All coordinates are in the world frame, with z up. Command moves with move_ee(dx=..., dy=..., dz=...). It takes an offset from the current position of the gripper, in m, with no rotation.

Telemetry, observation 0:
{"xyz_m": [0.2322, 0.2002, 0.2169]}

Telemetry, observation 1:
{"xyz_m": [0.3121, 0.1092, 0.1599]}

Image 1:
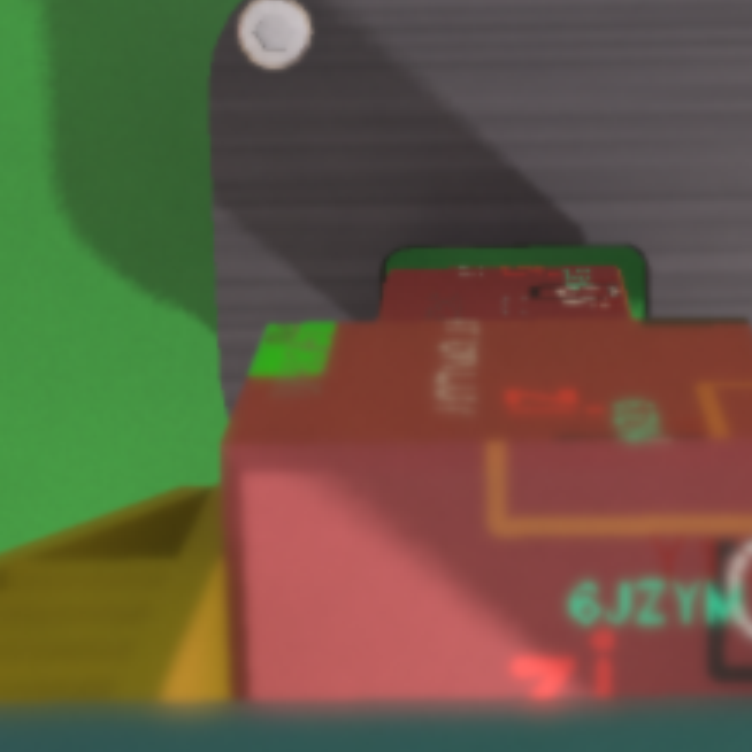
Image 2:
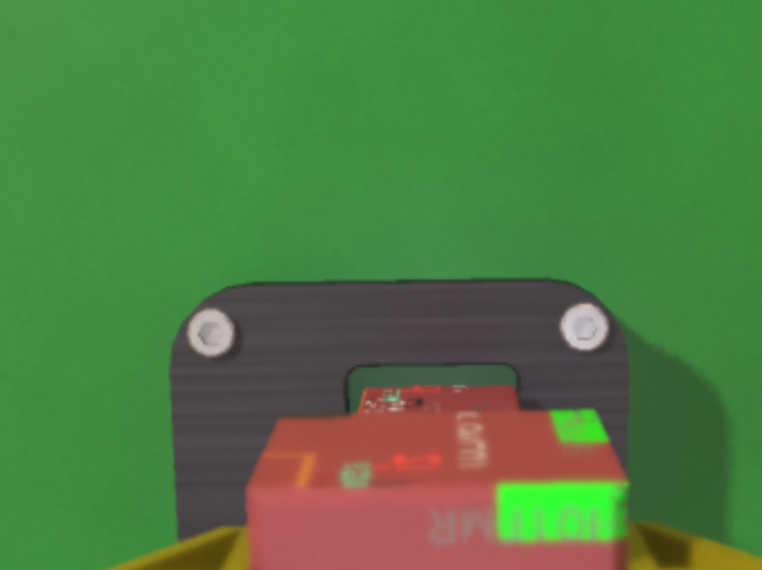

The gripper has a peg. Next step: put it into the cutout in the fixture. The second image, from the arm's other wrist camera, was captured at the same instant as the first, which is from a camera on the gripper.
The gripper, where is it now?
[0.3121, 0.1092, 0.1599]

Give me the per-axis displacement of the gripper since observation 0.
[0.0799, -0.0910, -0.0570]

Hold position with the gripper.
move_ee(dx=0.0000, dy=0.0000, dz=0.0000)
